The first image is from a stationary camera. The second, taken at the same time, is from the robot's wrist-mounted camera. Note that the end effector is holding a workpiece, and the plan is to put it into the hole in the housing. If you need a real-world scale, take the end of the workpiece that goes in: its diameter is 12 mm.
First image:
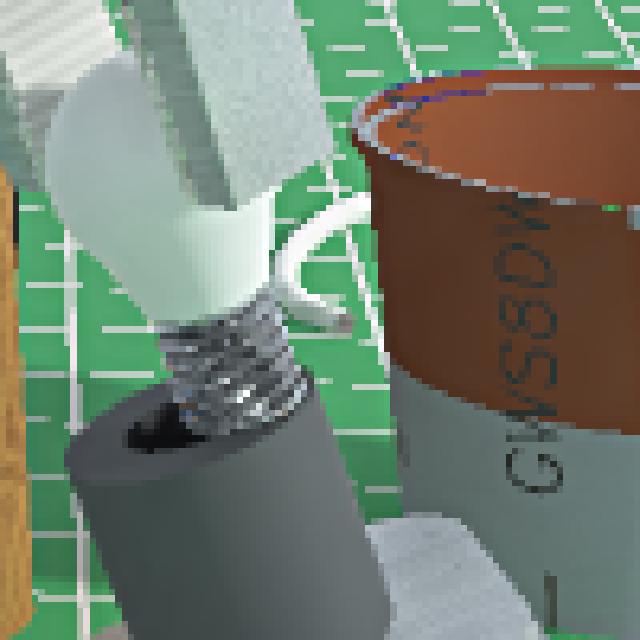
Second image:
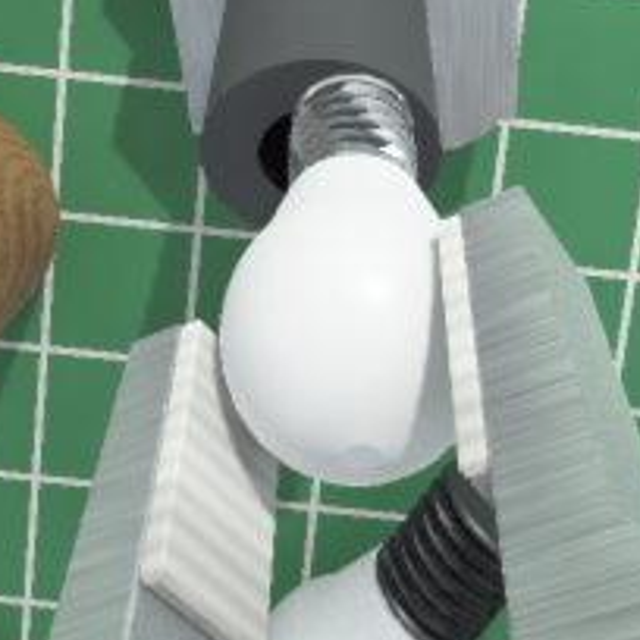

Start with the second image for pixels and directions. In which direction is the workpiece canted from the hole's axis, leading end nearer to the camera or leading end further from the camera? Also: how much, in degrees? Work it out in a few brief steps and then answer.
Leading end at [351, 117]
30 mm back along its center line: [359, 383]
If it were straight, that would be at [352, 386]
The difference has a component of 3.3 px nearer to the camera
At about 8.68 px/mm, that's 3.3 / 8.68 = 0.4 mm
Its tail end leans asin(0.4 / 30) = 1° that way, so its leading end points further from the camera
Final answer: further, 1°

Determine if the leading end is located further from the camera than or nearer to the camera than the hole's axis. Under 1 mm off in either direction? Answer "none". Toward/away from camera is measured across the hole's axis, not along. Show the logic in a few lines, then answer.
The second image: leading end at [351, 117], hole at [320, 155]
The first image: leading end at [246, 408], hole at [188, 419]
Let g be the gap along the axis, d the offset away from the second image's camera, and s the offset to the right in the second image
s ≈ 3.0 mm
In the second image it looks -3.8 mm out along the axis: 0.68 g + 0.73 d - 0.02 s = -3.8
In the first image it looks -0.8 mm out along the axis: 0.93 g - 0.36 s = -0.8
Solving: g = 0.3 mm, d = -5.4 mm
Final answer: nearer
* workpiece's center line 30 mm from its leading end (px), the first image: [145, 114]
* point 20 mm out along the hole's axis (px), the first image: [118, 227]
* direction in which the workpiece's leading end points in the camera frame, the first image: [0.32, 0.88, 0.35]
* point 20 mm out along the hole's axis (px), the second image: [315, 319]
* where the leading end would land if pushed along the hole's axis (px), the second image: [351, 115]
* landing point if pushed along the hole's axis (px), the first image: [247, 410]
